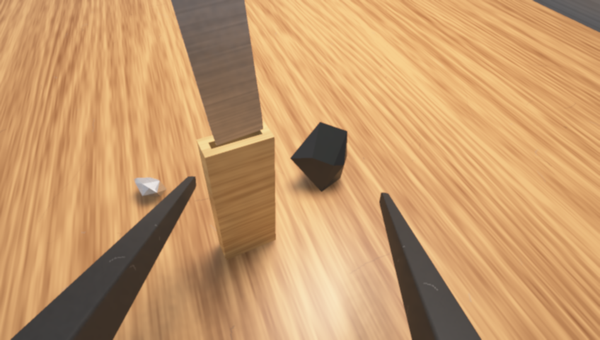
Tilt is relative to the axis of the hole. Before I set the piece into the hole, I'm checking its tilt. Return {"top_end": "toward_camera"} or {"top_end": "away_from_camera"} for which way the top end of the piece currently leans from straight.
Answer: {"top_end": "toward_camera"}
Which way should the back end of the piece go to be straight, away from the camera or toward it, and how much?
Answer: Away from the camera, 2.6 degrees.
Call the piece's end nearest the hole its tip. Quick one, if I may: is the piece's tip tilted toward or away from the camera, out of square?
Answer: Away
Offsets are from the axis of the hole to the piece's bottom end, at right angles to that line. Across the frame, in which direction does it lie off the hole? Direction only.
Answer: right
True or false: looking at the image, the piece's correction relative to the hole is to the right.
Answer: False
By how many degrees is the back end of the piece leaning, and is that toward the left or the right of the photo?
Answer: 5.1°, toward the left.
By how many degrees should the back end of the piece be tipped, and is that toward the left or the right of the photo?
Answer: 5.1°, toward the right.
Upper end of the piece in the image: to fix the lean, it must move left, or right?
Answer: right
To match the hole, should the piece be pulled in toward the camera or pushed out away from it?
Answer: Pushed out
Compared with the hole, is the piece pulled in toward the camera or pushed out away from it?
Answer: Pulled in
